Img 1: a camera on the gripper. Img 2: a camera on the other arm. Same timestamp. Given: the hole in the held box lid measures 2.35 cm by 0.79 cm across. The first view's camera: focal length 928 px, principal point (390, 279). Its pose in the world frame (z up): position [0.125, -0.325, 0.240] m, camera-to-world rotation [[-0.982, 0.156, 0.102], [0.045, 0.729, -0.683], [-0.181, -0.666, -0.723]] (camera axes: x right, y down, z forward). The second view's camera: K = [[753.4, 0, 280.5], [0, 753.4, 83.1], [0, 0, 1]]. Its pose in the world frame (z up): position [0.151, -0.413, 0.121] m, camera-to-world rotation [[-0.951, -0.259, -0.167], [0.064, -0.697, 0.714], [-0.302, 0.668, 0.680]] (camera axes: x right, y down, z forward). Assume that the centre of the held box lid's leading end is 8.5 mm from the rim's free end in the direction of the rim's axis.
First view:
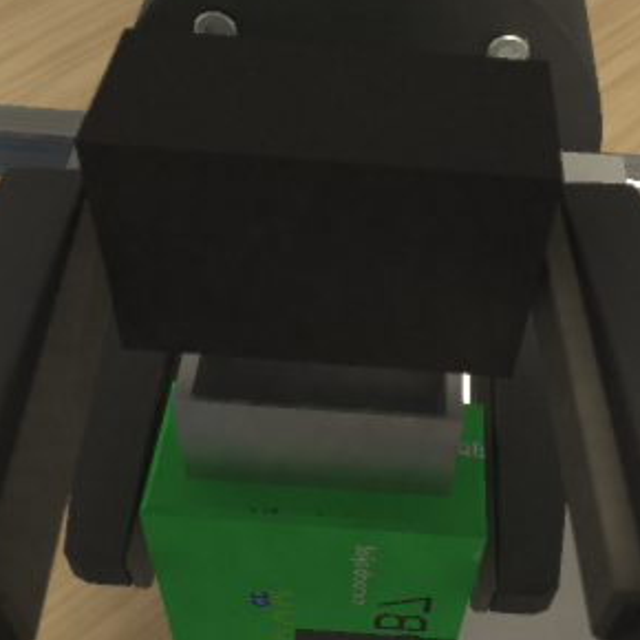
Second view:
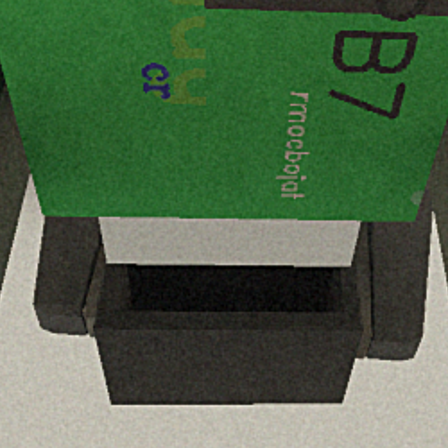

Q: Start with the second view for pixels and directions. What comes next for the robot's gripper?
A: It's lined up and straight, so push it straight on.
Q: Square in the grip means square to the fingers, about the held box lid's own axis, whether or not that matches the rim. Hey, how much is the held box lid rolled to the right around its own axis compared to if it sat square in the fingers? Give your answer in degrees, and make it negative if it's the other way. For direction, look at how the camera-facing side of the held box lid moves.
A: +5
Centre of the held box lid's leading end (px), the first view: (325, 304)
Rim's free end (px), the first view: (322, 373)
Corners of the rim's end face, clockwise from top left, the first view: (189, 328), (463, 348), (464, 421), (171, 399)
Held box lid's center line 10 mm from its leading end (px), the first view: (327, 204)
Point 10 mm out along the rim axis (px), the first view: (324, 289)
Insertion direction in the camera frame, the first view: [-0.06, 0.68, 0.73]
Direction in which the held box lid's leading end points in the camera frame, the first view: [-0.06, 0.68, 0.73]
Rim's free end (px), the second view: (230, 232)
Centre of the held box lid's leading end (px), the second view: (231, 277)
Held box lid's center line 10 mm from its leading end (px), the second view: (229, 323)
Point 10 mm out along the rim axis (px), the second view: (229, 285)
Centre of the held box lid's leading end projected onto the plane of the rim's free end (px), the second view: (232, 231)
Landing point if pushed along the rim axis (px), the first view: (324, 374)
